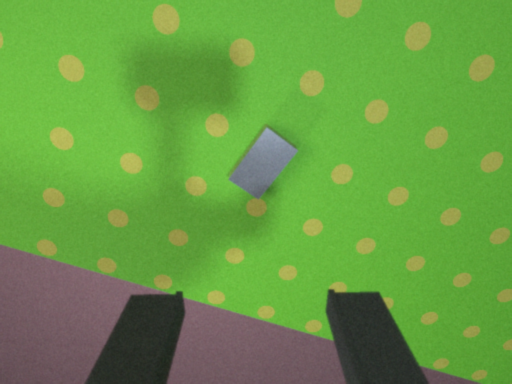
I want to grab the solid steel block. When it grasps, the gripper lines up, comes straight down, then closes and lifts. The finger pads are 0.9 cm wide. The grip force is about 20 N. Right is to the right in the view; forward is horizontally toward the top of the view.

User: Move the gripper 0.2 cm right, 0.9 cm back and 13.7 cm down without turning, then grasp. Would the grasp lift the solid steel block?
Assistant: Yes.

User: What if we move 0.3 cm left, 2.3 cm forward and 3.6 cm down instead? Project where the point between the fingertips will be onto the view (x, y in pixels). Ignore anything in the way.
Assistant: (247, 185)

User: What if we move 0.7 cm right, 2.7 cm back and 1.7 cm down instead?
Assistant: (271, 320)

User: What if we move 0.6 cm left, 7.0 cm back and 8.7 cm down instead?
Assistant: (246, 284)

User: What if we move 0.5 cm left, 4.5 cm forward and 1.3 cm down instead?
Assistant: (237, 144)
